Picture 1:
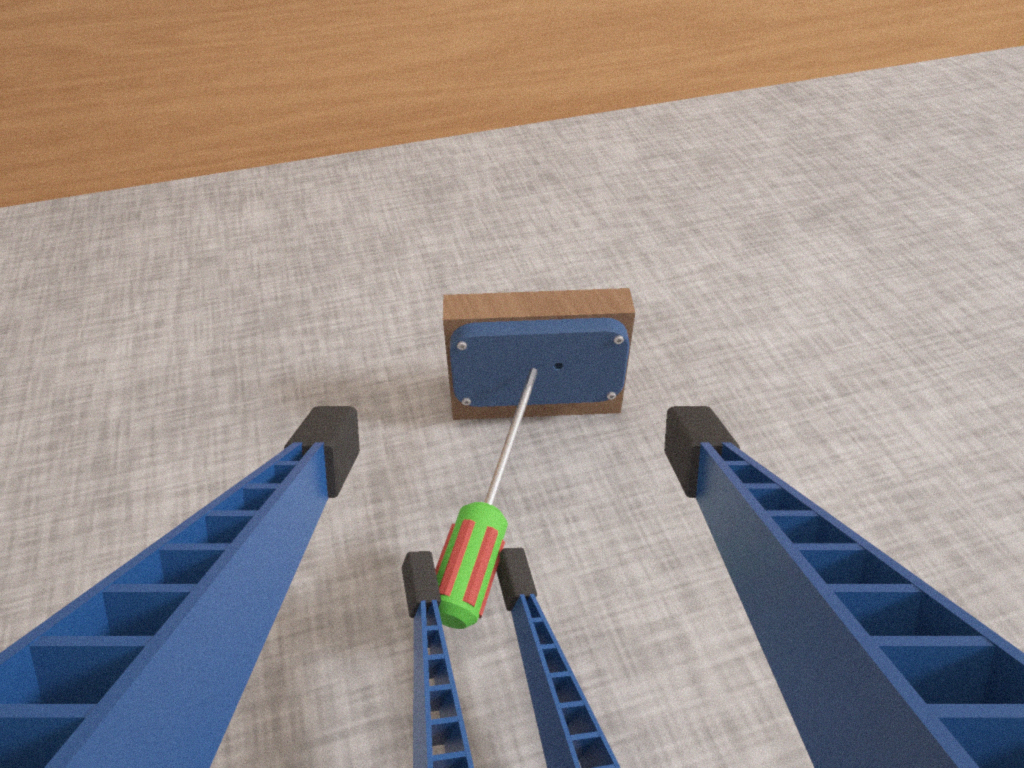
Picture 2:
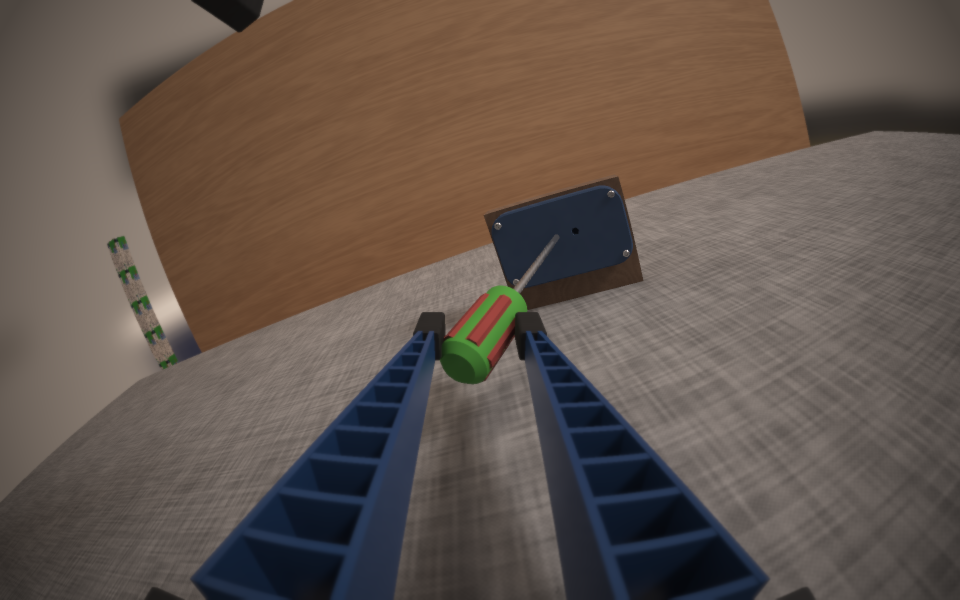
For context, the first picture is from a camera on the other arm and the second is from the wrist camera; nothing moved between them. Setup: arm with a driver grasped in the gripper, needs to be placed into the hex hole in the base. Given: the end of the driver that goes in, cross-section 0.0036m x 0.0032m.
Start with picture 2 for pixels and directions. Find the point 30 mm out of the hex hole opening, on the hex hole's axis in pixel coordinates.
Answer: (577, 243)

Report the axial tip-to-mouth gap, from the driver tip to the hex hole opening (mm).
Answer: 2.0 mm

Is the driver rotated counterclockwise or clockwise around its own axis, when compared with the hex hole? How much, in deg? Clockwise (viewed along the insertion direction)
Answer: Hard to tell from this view: probably between 51 degrees clockwise and 14 degrees clockwise. I'd look again from closer, or from another side.

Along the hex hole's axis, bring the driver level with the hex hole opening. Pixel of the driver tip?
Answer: (556, 236)

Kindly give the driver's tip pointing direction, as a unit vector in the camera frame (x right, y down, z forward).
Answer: [0.44, -0.51, 0.74]

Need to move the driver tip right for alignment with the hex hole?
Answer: yes

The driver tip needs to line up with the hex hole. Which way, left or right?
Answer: right

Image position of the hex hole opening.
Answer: (575, 231)

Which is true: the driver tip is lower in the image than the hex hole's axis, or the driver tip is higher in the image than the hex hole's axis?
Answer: lower

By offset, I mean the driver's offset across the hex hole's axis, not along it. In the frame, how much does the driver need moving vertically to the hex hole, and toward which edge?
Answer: 3.5 mm, toward the top edge

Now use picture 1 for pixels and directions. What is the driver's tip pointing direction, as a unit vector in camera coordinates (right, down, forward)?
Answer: [0.27, -0.76, 0.59]

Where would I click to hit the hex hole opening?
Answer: (558, 366)

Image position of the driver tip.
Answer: (533, 370)

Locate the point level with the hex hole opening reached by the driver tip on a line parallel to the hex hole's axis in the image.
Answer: (533, 367)

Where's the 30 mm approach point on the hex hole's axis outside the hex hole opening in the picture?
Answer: (564, 417)

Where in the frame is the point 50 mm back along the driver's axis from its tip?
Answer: (501, 465)

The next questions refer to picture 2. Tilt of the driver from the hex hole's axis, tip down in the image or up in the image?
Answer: up

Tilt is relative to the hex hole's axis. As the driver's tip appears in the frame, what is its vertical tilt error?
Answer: Tip tilted up

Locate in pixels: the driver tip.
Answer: (556, 236)

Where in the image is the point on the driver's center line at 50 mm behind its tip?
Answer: (526, 278)

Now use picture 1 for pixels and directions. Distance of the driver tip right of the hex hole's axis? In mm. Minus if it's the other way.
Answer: -10.8
